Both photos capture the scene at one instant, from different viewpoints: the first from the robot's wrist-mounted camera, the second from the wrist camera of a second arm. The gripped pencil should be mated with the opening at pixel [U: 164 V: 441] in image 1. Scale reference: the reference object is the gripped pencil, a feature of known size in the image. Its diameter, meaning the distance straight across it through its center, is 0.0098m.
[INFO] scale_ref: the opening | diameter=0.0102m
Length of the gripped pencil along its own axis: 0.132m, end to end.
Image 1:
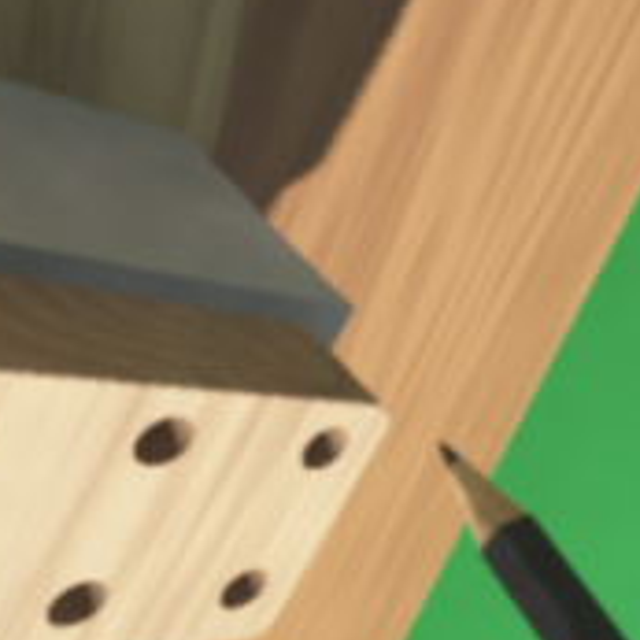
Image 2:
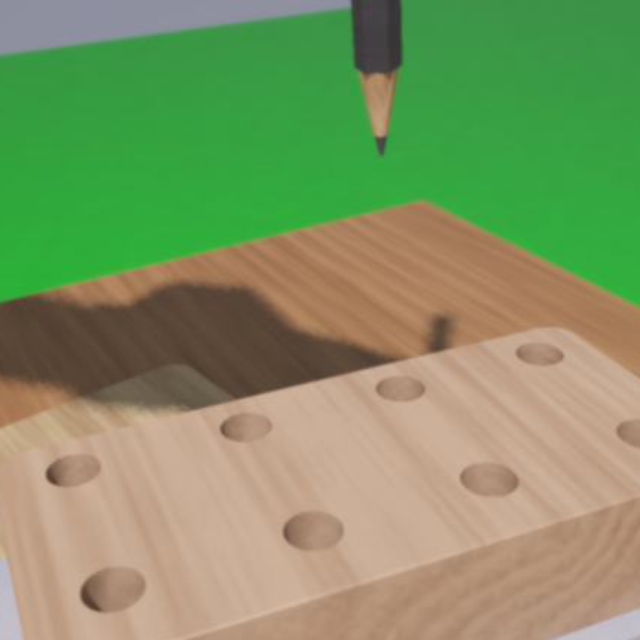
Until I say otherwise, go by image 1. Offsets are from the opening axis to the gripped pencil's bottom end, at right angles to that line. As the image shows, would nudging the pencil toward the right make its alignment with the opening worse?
Yes
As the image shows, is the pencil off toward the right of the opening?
Yes
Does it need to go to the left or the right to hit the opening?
left
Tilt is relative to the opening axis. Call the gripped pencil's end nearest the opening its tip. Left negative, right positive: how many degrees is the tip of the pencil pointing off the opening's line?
6.4°
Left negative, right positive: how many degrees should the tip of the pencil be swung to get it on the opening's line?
-6.4°
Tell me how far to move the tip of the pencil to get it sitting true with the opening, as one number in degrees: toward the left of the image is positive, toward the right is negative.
6.4°
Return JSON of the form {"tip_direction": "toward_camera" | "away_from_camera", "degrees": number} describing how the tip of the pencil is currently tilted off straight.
{"tip_direction": "away_from_camera", "degrees": 1.8}
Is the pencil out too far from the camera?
No
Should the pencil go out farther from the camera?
Yes
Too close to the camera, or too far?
Too close.
